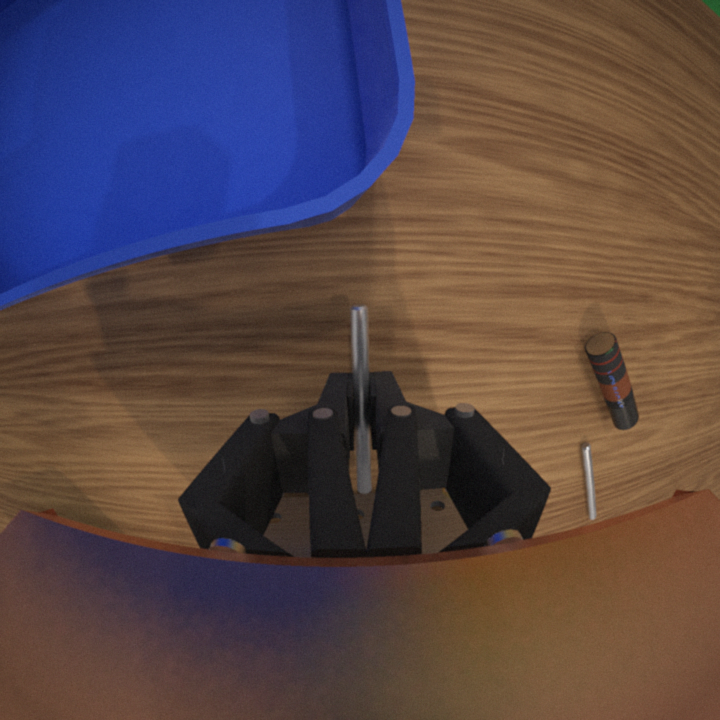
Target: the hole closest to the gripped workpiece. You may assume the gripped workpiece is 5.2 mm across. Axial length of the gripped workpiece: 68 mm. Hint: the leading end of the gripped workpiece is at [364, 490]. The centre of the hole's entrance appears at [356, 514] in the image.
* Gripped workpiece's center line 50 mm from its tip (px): [360, 363]
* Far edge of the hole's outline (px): [356, 509]
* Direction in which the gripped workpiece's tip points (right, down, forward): [0.03, 0.93, 0.36]
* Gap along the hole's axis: 11.9 mm
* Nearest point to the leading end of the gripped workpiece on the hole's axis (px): [355, 492]
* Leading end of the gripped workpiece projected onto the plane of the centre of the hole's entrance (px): [365, 512]
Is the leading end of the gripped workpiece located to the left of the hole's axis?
No
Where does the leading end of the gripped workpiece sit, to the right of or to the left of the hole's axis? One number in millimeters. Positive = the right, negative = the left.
+3.3
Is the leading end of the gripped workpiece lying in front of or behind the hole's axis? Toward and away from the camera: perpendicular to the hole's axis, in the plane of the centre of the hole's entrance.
Behind
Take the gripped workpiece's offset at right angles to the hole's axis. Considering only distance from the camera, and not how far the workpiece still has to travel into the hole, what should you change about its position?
Move it closer to the camera
